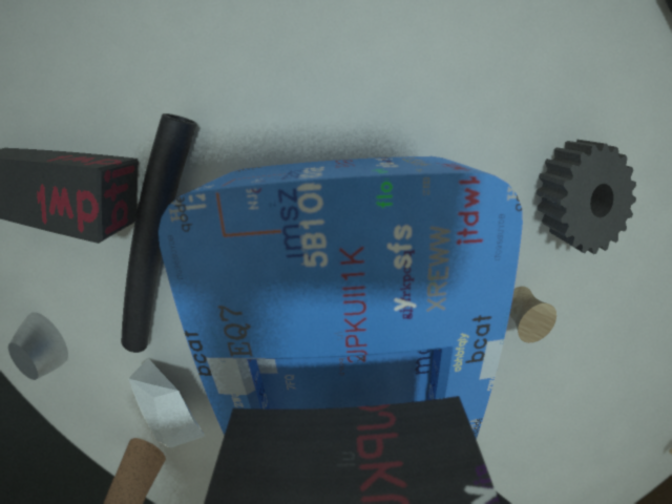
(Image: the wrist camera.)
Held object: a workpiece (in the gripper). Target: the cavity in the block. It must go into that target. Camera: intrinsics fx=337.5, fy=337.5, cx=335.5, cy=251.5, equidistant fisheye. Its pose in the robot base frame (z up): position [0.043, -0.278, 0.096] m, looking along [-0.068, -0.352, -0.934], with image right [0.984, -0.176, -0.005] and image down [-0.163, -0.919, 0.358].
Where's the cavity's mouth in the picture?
(349, 426)

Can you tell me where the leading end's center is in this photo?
(350, 465)

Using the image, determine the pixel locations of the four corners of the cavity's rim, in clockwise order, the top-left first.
(245, 364), (444, 353), (425, 463), (279, 470)

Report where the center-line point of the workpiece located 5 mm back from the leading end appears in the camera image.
(350, 481)

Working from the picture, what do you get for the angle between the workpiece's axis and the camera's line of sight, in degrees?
57°

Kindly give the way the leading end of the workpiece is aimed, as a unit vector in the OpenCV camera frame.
[0.00, -0.36, 0.93]

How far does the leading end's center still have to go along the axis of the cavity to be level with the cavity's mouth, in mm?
13.1 mm

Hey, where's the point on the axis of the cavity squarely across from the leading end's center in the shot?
(350, 465)

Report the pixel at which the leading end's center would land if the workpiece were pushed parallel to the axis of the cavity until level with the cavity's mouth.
(349, 426)

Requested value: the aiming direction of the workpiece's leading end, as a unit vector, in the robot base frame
[-0.01, 0.00, -1.00]

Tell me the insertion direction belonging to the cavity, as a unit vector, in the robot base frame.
[0.00, 0.00, -1.00]

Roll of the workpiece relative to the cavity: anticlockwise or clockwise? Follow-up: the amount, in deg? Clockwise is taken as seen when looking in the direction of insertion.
0°

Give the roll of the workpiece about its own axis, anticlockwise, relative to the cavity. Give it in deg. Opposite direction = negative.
0

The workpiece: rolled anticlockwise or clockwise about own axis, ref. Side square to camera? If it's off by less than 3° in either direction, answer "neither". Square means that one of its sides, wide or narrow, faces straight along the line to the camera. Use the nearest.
neither

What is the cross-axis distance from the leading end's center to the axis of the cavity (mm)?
0.2 mm
